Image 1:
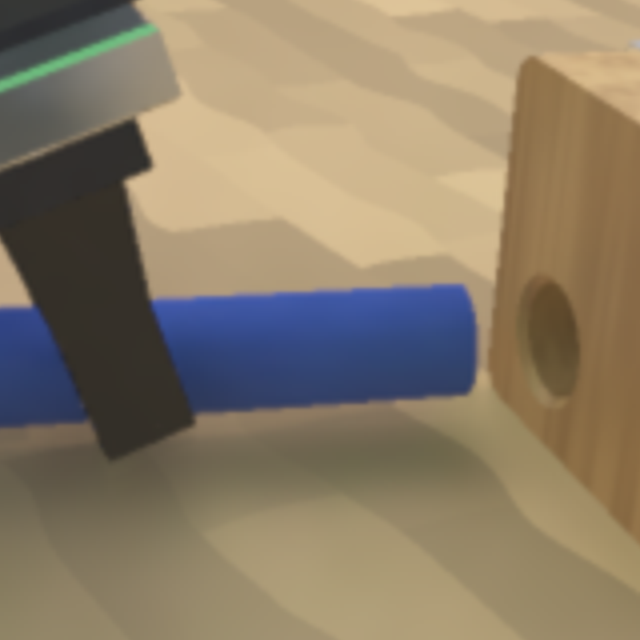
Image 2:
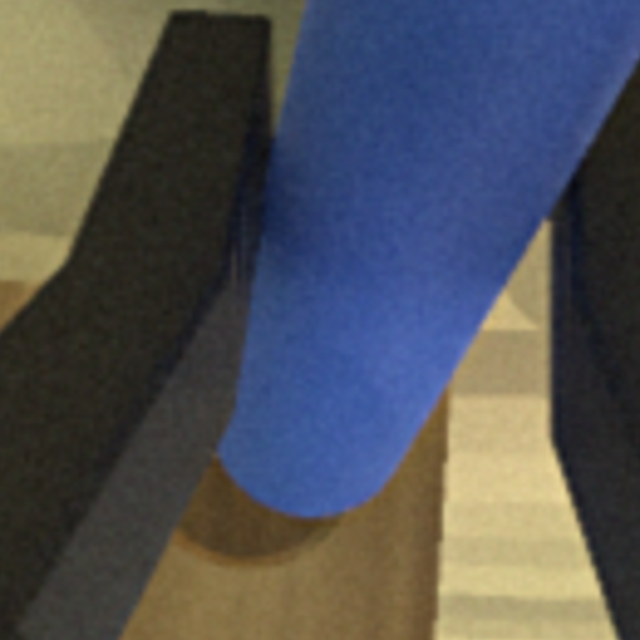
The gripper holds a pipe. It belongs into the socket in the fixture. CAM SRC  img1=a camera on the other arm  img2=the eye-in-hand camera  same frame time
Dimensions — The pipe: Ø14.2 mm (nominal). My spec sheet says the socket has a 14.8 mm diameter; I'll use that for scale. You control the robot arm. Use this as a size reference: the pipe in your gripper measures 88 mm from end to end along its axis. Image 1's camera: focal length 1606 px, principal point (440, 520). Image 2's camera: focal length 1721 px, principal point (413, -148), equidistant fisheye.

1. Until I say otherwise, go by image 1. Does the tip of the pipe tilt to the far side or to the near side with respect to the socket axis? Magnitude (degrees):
Near side, 7°
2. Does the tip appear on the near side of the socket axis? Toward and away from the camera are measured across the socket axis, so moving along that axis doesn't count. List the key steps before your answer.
Image 1: tip at (461, 340), socket at (546, 341)
Image 2: tip at (309, 423), socket at (247, 464)
Let g be the gap along the axis, d the offset away from image 1's camera, and s the offset downward in image 1
s ≈ -1.5 mm
In image 1 it looks 10.6 mm out along the axis: 0.89 g + 0.45 d = 10.6
In image 2 it looks 5.1 mm across the axis (right is positive): 0.98 d - 0.19 s = 5.1
Solving: g = 9.4 mm, d = 4.9 mm
Final answer: No
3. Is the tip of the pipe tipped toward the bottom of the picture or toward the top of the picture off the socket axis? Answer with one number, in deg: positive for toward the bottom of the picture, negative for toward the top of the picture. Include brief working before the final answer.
Tip at (461, 340)
50 mm back along its center line: (58, 364)
If it were straight, that would be at (66, 387)
The difference has a component of 24.5 px toward the top of the picture
At about 8.63 px/mm, that's 24.5 / 8.63 = 2.8 mm
Its tail end leans asin(2.8 / 50) = 3° that way, so its tip points toward the bottom of the picture
Final answer: +3
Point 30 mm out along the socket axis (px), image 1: (323, 369)
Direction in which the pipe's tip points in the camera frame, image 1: [0.96, -0.09, 0.27]
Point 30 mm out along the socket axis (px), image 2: (220, 333)
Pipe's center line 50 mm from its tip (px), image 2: (433, 114)
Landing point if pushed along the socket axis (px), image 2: (312, 459)
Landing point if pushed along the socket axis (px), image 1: (528, 332)
